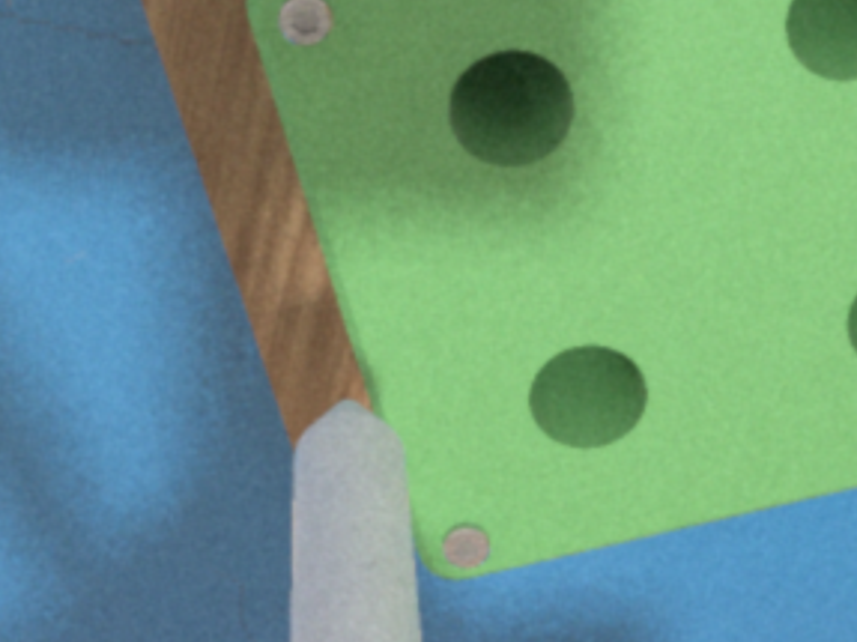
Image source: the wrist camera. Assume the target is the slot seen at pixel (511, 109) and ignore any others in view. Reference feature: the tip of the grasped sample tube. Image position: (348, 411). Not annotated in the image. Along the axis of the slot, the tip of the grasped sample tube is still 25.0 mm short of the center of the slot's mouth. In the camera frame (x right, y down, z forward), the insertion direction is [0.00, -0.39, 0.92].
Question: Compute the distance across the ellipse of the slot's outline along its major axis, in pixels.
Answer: 127
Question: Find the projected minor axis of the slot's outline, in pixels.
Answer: 116
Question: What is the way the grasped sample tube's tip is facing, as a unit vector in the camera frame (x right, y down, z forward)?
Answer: [-0.01, -0.38, 0.93]
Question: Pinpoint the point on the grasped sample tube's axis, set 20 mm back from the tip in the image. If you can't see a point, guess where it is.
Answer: (352, 534)
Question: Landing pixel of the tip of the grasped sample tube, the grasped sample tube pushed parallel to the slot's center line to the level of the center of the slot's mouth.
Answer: (347, 286)
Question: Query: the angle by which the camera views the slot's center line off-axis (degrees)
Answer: 22
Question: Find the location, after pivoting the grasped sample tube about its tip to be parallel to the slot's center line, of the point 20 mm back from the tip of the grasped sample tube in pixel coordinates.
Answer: (348, 537)
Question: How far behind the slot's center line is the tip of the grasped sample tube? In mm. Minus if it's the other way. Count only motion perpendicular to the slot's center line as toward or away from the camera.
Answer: 17
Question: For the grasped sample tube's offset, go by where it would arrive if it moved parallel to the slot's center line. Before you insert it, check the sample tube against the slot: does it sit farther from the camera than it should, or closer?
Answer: Farther
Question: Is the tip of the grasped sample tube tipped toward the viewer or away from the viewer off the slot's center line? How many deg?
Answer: 1° away
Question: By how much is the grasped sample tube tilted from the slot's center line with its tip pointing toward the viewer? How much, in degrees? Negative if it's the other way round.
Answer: -1
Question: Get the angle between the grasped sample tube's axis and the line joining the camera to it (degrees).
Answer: 29
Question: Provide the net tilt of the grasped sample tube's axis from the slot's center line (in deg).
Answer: 1
